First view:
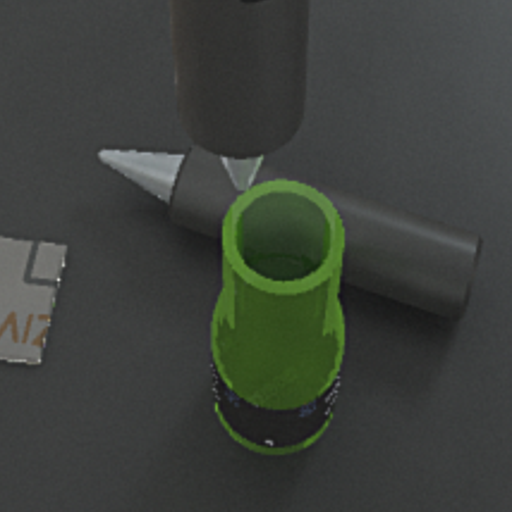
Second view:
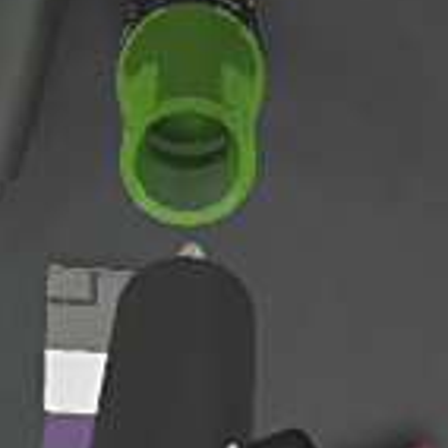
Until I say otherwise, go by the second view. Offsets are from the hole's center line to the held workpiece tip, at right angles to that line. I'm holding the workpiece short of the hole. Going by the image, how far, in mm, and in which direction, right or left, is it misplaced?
0.8 mm, right

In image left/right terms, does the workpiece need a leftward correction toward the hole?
Yes

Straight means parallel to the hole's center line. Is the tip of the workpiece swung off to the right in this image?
Yes.

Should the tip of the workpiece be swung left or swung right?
It should be swung left.

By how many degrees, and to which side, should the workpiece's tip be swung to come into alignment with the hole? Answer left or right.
2 degrees, left

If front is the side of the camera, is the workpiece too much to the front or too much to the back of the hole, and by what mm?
Too much to the back, 6.1 mm.

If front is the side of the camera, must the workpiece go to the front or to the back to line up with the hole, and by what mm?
To the front, 6.1 mm.
